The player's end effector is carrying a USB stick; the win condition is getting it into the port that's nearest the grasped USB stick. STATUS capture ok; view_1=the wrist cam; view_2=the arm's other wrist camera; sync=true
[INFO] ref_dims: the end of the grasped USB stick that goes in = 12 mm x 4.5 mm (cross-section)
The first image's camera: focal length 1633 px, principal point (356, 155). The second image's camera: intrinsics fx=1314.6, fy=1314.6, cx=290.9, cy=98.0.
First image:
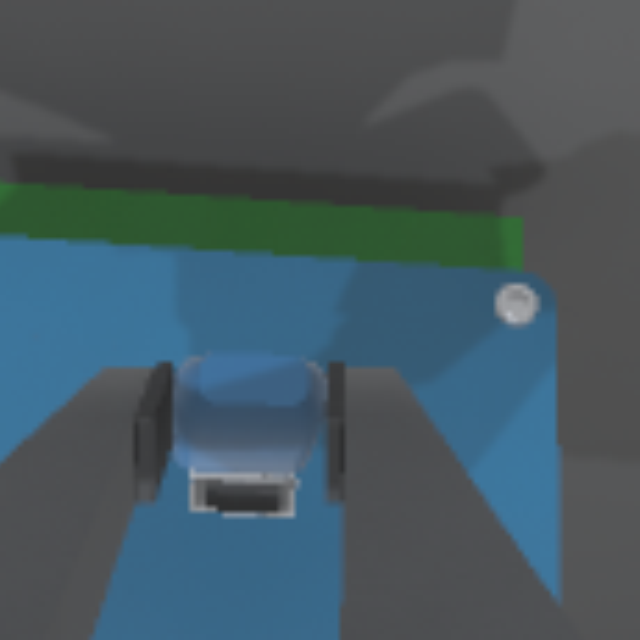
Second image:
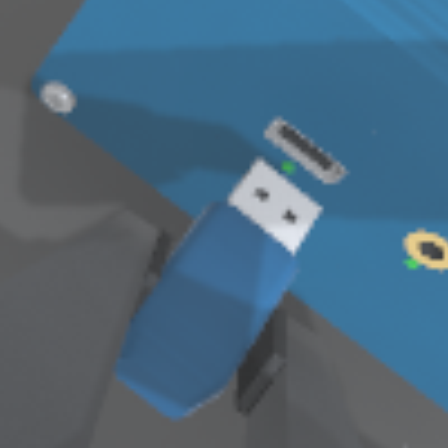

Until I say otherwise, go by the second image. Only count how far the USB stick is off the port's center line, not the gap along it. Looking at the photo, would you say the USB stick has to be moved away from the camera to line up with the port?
No

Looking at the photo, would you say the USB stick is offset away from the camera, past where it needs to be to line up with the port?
Yes

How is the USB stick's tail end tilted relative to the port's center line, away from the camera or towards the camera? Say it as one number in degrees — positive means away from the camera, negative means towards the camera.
-11

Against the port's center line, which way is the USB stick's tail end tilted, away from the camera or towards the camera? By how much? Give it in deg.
Towards, 11 deg

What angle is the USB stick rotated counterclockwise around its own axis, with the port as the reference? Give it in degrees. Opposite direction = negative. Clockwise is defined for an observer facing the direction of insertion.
3

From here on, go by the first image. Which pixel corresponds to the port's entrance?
(242, 492)

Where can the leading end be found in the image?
(238, 462)

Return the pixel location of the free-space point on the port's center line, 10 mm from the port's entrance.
(241, 463)

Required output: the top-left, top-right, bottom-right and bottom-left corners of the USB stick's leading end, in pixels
(190, 442), (287, 446), (286, 482), (188, 479)

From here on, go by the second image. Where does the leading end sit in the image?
(283, 190)

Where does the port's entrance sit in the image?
(305, 152)

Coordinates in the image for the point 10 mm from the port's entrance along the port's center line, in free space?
(276, 198)

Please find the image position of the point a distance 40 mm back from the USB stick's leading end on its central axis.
(159, 375)

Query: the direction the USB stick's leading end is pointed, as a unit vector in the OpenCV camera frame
[0.39, -0.53, 0.75]

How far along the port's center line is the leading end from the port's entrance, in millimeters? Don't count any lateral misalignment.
7.3 mm

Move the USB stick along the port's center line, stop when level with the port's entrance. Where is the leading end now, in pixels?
(304, 157)

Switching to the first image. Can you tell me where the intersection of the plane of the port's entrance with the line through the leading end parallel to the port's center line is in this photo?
(239, 483)
